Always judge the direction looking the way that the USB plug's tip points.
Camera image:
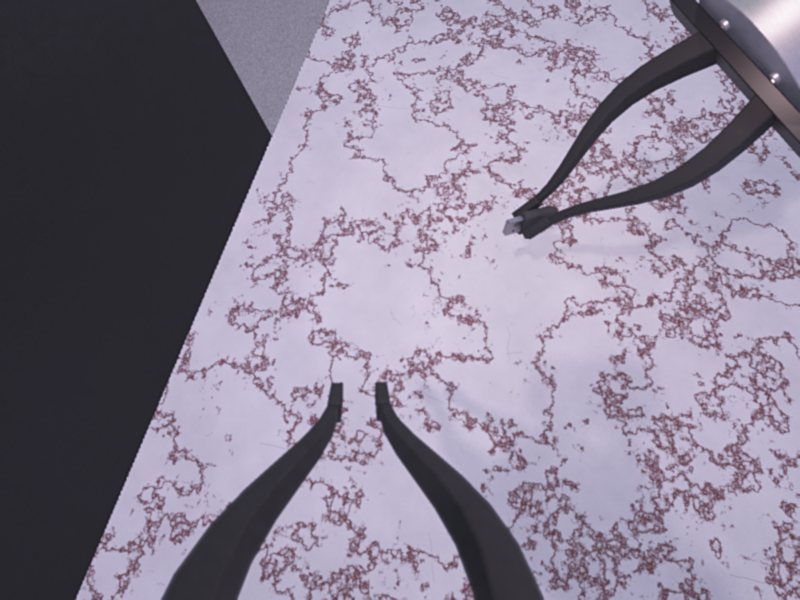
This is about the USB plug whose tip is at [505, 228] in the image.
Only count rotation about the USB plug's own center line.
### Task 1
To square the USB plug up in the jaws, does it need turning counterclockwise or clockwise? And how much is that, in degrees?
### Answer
counterclockwise, 16°
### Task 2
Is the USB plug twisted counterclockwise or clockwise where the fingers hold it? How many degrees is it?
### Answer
clockwise, 16°
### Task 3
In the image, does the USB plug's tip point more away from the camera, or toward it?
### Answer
toward
